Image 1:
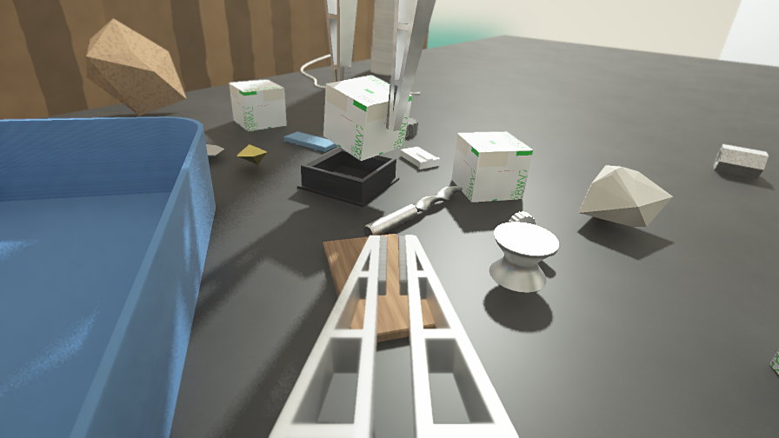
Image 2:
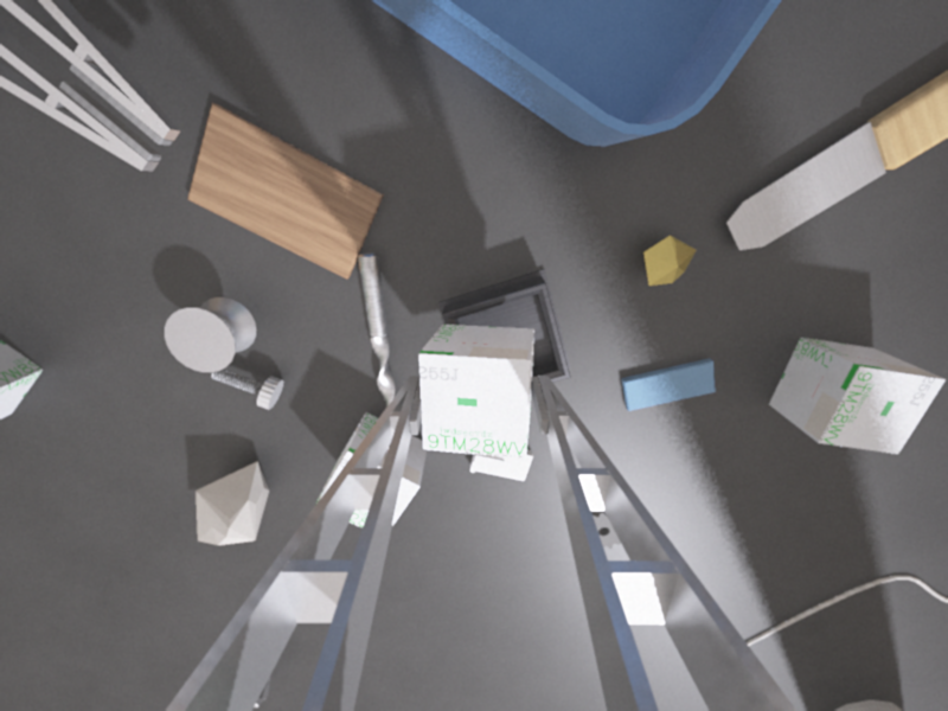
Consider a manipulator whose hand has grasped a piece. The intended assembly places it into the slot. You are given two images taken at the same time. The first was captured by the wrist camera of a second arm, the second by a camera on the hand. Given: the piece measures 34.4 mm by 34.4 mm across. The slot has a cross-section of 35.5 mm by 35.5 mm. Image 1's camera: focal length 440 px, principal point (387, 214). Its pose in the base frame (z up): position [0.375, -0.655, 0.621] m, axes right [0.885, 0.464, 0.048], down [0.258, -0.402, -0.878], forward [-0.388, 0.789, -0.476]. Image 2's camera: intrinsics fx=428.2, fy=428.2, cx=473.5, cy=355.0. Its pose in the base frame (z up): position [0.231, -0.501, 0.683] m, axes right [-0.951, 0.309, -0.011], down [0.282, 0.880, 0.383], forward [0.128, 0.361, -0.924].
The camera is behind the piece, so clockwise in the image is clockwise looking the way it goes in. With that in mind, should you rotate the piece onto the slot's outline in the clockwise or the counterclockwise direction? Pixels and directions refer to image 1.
Rotate it in the counterclockwise direction.

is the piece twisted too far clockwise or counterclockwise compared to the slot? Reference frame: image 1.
clockwise

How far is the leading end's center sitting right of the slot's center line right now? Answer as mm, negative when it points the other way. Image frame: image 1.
8.2

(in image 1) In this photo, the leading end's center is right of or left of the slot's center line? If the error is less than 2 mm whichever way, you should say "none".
right

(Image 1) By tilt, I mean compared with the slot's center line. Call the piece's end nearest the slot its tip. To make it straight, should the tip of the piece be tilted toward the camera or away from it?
The tip should be tilted 8° toward the camera.

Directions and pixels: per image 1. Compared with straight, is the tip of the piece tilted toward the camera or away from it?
The tip is tilted 8° away from the camera.

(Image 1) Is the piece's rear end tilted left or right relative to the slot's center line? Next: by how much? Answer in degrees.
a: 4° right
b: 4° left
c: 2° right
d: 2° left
a

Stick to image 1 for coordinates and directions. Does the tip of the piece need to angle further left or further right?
Further right

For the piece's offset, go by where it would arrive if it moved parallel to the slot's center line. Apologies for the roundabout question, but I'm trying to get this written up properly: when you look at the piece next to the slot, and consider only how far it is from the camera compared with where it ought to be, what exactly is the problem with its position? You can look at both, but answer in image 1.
It's too close to the camera

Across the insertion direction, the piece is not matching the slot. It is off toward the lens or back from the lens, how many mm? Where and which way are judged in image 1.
Toward the lens, 4.7 mm.

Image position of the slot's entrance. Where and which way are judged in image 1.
(350, 161)

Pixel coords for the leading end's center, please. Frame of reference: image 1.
(363, 141)

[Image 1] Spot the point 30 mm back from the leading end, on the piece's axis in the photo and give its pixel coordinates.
(369, 93)

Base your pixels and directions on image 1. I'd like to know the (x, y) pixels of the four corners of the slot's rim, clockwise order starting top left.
(309, 164), (341, 148), (388, 159), (359, 177)

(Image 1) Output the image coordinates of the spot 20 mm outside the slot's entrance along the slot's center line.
(350, 130)

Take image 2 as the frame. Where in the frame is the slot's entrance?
(508, 347)

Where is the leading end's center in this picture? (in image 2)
(487, 369)

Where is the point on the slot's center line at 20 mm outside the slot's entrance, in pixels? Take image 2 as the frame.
(511, 367)

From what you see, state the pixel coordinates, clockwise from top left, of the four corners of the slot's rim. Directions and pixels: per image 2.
(453, 321), (538, 294), (559, 372), (480, 395)

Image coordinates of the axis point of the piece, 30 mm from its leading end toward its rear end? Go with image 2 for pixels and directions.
(474, 404)

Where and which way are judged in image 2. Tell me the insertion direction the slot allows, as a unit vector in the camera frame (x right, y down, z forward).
[0.01, -0.38, 0.92]

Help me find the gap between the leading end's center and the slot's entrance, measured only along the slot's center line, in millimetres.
15.1 mm

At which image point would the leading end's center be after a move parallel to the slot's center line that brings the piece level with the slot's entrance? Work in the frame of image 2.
(486, 354)

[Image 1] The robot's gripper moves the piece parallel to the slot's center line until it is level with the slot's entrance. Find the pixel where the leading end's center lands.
(363, 164)

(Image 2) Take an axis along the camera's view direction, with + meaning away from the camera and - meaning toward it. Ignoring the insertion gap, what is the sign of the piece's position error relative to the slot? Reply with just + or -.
+
